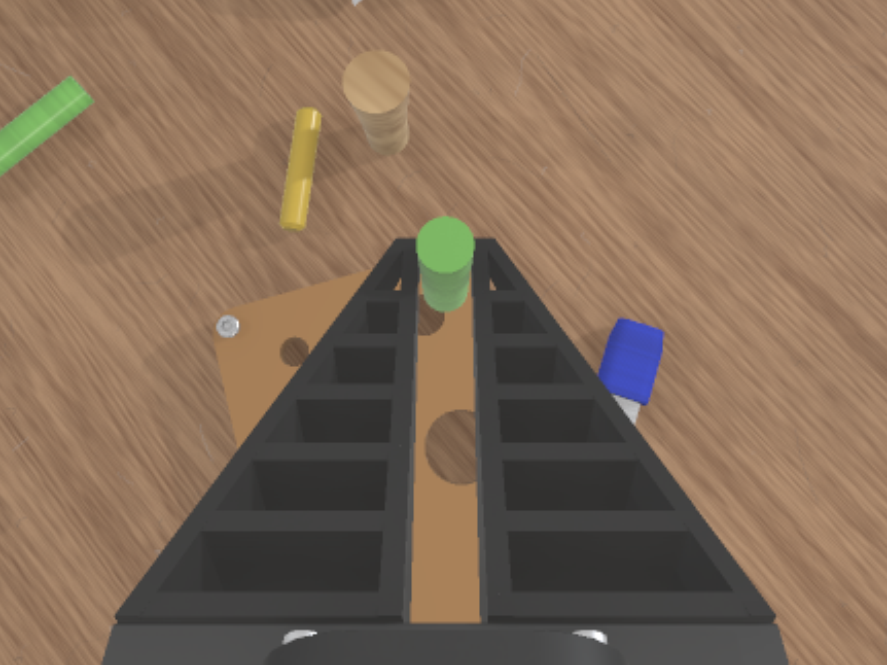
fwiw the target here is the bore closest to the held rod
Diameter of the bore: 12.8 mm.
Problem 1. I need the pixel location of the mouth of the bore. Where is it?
x=424, y=315
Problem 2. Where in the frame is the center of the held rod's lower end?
x=445, y=289
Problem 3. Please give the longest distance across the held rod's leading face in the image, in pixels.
45
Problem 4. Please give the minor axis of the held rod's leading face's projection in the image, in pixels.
44
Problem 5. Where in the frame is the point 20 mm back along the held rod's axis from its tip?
x=445, y=274
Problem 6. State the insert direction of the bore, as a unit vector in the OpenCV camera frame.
[0.01, 0.21, 0.98]
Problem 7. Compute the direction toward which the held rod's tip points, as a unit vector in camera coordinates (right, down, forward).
[0.00, 0.22, 0.98]
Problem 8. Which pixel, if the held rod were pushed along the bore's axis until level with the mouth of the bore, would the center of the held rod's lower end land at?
x=446, y=318
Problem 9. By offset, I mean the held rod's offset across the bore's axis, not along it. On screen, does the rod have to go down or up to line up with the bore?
Up
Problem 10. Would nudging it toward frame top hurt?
No
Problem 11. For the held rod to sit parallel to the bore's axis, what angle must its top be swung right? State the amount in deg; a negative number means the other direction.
-1
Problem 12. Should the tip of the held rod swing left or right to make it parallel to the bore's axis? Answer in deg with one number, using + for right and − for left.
1
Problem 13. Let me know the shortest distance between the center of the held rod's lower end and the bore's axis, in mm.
7.1
